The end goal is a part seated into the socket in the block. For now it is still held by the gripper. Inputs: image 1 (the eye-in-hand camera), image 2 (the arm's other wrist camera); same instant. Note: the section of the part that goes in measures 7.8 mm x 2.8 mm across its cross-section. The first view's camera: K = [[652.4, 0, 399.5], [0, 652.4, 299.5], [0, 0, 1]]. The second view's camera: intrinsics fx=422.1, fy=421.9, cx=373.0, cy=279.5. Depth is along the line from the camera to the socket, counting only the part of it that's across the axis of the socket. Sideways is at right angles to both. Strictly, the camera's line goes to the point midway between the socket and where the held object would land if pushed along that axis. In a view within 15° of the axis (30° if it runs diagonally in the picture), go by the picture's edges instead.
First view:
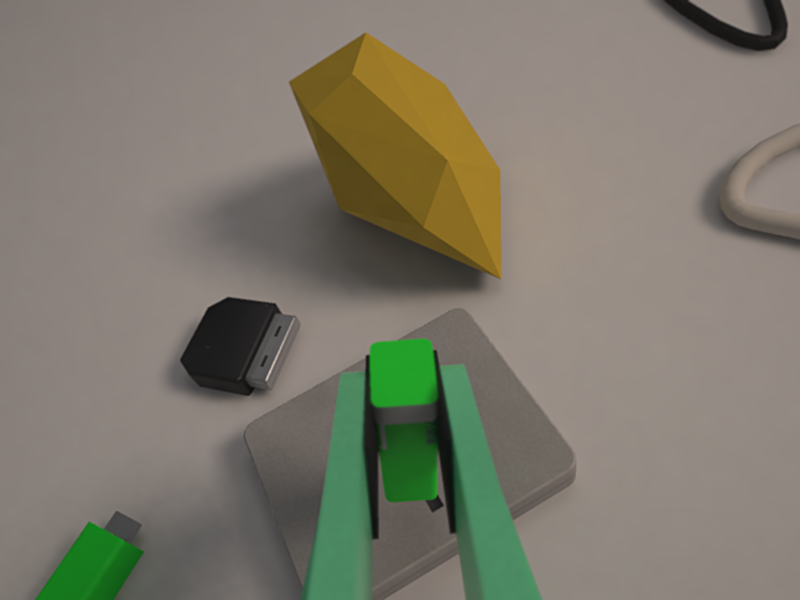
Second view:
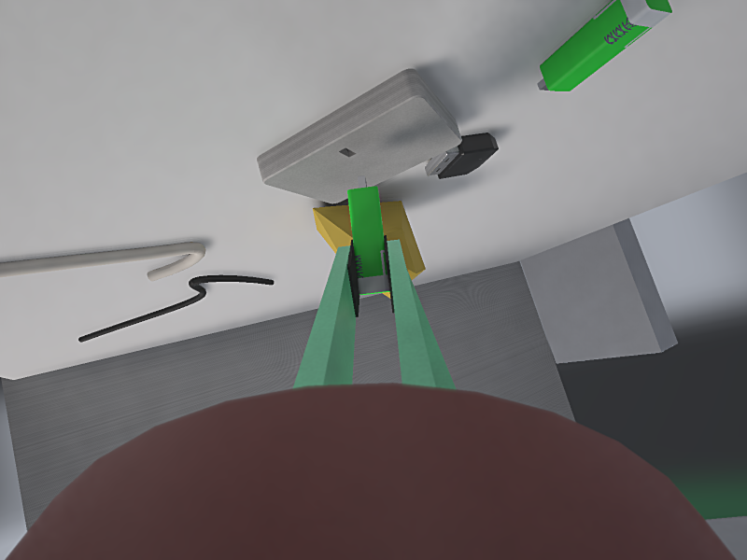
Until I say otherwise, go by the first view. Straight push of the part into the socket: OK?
Not yet. Tilt the part's tail end 11° to the left, pivoting on its tip. Turn it 23° anticlockwise, as seen from its tail end. Shift the part 2.6 mm to the right. Then guide it straight in.

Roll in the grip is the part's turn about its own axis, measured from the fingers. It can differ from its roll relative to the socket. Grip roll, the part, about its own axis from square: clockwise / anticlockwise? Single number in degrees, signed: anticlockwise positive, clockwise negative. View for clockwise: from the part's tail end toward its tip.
0

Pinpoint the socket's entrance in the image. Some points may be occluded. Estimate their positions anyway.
[429, 494]

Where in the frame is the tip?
[410, 481]

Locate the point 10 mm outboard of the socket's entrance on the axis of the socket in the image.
[422, 479]

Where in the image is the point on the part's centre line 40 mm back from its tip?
[403, 383]

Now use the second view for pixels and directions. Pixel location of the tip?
[361, 178]

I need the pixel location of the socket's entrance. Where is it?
[347, 152]

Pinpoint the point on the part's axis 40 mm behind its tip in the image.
[374, 283]

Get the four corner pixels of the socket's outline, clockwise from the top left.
[338, 151], [345, 147], [356, 153], [349, 157]

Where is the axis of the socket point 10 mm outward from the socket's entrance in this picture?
[354, 176]

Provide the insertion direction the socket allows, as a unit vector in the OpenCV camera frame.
[-0.28, -0.95, 0.13]

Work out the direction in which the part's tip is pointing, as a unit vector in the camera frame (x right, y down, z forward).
[-0.12, -0.99, 0.06]

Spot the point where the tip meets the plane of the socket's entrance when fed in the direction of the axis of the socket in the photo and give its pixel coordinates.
[353, 149]

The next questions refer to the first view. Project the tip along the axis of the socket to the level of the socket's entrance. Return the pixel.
[420, 499]

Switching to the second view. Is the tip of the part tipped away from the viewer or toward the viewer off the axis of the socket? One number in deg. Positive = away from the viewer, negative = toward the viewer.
-4

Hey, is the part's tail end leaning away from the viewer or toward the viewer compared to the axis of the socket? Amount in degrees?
away, 4°
